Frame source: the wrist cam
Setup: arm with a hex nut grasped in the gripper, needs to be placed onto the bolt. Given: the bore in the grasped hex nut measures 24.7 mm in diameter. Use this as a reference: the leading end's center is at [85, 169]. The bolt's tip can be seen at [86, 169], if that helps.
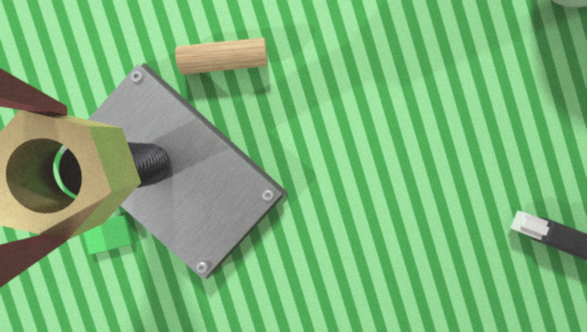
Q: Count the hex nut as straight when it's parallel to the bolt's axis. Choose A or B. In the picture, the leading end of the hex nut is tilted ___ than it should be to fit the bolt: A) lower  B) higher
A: B
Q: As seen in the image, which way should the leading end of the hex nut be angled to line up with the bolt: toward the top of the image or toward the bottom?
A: bottom
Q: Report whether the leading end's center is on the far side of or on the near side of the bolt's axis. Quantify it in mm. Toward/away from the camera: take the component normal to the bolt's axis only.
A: Near side, 1.1 mm
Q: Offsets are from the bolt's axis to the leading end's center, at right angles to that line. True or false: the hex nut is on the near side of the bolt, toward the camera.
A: True
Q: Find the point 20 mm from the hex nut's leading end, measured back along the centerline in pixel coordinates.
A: [44, 176]
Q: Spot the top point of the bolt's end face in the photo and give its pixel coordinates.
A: [83, 141]
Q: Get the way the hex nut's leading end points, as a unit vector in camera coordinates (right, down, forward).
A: [0.00, -0.08, 1.00]
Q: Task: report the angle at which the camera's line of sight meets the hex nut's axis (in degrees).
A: 33.8°
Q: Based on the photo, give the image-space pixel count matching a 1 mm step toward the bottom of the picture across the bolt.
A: 2.5
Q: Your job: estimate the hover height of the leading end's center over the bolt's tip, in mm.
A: 2.3 mm
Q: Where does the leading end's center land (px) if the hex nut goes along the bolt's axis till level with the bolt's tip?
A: [89, 169]
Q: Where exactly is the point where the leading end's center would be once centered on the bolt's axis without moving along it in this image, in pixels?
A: [82, 169]
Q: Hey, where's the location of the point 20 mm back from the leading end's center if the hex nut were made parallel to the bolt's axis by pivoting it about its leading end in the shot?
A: [44, 172]
